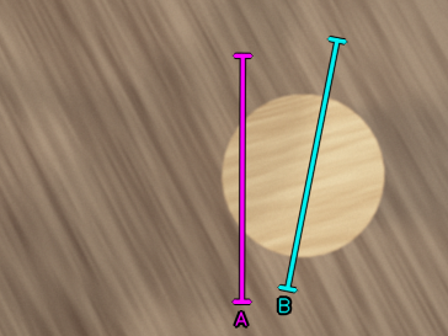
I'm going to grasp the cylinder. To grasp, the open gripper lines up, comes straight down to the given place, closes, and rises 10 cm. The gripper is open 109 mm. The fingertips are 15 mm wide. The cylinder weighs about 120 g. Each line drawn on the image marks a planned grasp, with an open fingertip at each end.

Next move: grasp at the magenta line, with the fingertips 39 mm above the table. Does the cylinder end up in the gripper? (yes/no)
no
